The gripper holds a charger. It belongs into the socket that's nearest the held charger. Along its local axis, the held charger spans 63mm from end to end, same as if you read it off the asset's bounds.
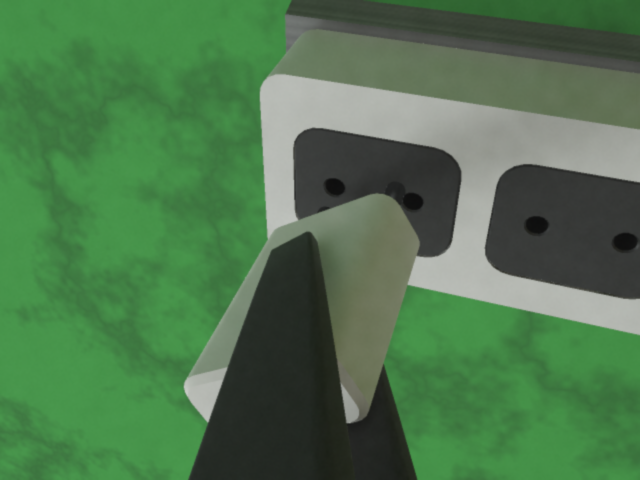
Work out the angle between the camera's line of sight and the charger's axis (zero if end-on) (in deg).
35.9°

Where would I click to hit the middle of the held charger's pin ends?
(360, 201)

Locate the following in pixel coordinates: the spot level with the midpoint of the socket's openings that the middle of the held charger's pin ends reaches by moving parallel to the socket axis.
(365, 191)

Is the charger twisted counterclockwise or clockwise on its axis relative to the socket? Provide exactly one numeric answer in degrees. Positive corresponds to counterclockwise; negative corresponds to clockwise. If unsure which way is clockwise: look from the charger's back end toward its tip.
+32.4

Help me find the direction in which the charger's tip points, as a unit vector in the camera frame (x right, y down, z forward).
[0.28, -0.57, 0.77]

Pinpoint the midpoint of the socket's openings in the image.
(373, 195)

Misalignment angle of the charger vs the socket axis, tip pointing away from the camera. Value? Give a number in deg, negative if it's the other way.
+3.0

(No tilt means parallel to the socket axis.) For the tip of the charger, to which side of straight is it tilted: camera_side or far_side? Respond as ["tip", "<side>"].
["tip", "far_side"]

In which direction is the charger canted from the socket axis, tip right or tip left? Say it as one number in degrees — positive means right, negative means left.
-0.5

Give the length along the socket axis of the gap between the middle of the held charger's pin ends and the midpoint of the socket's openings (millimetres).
4.2 mm

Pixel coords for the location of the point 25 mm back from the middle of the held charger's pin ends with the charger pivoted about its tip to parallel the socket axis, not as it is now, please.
(328, 270)
